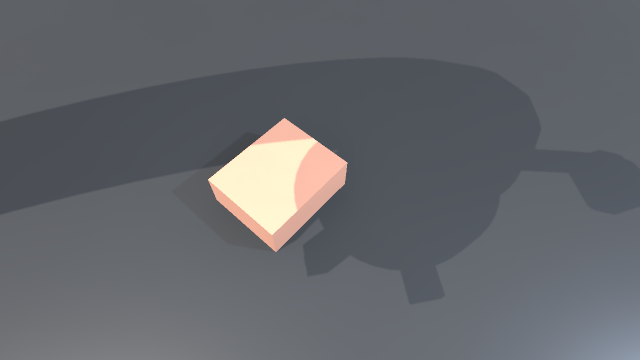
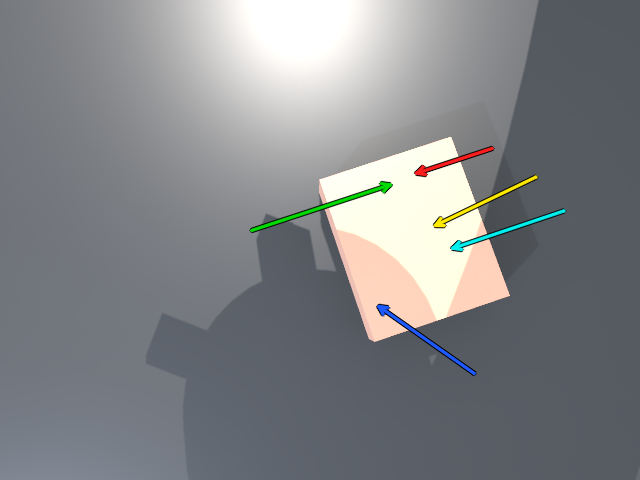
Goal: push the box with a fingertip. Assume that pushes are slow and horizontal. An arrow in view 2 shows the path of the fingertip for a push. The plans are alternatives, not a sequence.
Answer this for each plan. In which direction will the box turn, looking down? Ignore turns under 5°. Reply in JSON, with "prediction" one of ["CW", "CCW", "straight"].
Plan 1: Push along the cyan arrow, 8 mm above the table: {"prediction": "CW"}
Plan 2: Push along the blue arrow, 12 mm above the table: {"prediction": "CW"}
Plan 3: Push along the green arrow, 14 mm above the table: {"prediction": "CW"}
